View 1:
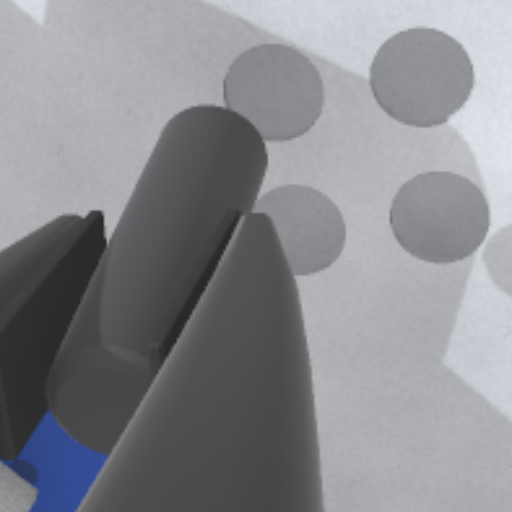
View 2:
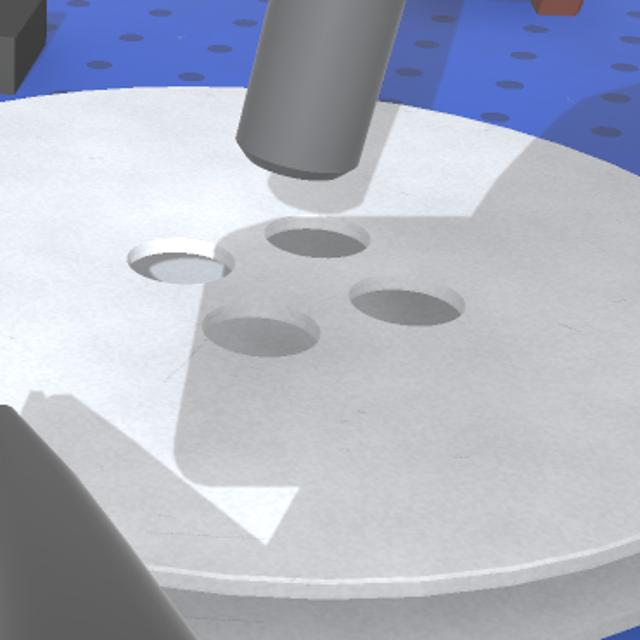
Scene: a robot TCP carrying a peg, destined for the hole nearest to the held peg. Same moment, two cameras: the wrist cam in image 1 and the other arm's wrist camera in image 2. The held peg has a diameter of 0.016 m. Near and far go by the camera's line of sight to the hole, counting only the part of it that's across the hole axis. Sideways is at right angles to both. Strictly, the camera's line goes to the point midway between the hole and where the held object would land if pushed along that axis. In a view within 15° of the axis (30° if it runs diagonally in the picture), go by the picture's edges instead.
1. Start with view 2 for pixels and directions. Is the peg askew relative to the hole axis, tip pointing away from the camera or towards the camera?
towards
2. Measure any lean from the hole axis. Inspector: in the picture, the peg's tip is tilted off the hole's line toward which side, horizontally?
Left
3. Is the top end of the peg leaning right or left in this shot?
Right.
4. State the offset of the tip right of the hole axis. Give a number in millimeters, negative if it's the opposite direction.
1.8
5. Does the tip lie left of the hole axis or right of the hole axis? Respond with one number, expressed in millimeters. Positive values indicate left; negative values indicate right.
-1.8
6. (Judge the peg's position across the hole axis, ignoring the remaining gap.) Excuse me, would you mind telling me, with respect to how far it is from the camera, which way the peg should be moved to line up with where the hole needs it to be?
Farther from the camera
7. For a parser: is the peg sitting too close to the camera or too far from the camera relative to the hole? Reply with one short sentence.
It is too close to the camera.
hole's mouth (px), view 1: (273, 93)
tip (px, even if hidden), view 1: (214, 149)
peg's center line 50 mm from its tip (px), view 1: (128, 366)
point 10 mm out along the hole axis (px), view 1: (261, 113)
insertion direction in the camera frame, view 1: [0.00, -0.42, 0.91]
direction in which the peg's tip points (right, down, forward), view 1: [0.01, -0.56, 0.83]
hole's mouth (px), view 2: (261, 328)
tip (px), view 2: (293, 162)
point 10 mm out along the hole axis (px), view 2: (268, 263)
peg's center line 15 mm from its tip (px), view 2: (324, 47)
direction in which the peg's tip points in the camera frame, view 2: [-0.14, 0.85, 0.51]
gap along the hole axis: 26.1 mm
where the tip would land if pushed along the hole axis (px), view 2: (273, 341)
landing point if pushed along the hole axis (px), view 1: (249, 93)
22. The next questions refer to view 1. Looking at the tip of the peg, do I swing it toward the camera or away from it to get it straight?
Away
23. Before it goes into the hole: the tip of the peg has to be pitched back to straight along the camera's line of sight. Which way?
Away from the lens
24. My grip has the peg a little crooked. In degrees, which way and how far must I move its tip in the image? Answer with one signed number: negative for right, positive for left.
-5°
